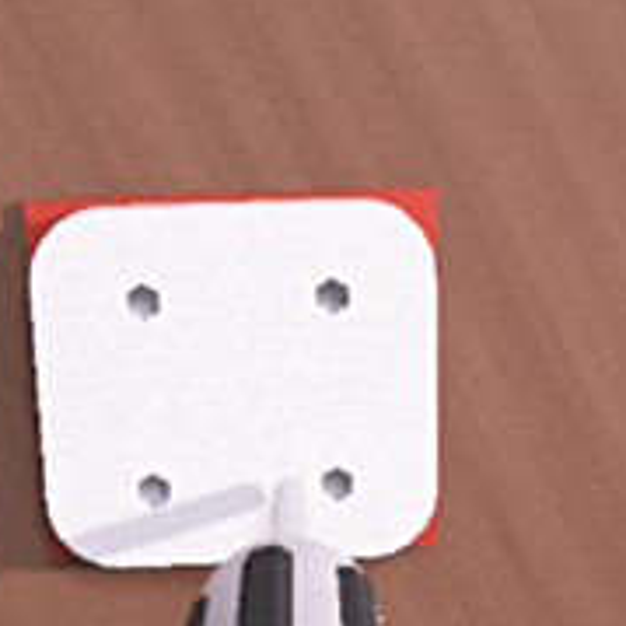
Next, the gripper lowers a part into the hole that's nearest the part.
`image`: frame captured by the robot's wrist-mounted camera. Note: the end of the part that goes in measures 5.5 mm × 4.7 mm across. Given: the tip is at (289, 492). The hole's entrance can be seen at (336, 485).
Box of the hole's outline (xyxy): [319, 467, 353, 502]
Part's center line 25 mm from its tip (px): (289, 539)
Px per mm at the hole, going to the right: 6.2
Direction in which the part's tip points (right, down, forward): [-0.03, -0.31, 0.95]
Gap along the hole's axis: 4.7 mm
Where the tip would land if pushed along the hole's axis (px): (288, 484)
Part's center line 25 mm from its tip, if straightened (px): (295, 536)

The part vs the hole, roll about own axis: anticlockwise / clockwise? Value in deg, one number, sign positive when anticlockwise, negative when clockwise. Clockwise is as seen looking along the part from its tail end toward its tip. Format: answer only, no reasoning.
4

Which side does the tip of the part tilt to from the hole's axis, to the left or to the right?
Right

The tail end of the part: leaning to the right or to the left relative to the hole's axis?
Left
